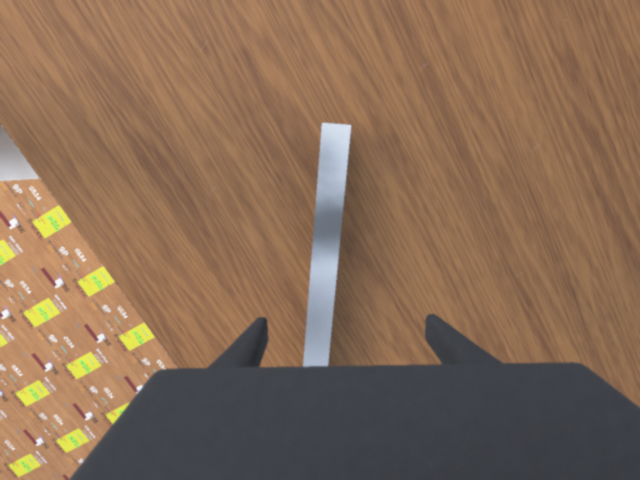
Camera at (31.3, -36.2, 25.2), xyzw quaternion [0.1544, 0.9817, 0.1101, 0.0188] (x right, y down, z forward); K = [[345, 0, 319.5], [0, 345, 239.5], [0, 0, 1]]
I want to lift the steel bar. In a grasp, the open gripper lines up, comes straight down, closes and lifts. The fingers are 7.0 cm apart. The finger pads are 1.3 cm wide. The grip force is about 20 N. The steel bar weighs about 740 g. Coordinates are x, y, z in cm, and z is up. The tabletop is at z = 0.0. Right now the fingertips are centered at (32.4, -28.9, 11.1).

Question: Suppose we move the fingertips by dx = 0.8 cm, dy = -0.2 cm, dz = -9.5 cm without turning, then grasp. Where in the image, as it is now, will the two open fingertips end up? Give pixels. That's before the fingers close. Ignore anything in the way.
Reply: (276, 266) and (374, 265)

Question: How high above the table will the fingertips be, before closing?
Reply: 1.6 cm

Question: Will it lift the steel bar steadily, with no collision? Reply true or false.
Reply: true

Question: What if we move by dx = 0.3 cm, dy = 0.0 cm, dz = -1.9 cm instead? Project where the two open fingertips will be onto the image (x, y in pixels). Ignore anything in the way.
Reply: (267, 313) and (407, 311)

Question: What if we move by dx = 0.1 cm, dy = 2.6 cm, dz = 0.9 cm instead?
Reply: (283, 393) and (444, 391)

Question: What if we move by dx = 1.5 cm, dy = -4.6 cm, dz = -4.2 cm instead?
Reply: (223, 226) and (353, 224)

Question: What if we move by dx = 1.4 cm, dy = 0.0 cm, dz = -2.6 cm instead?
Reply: (249, 314) and (383, 311)
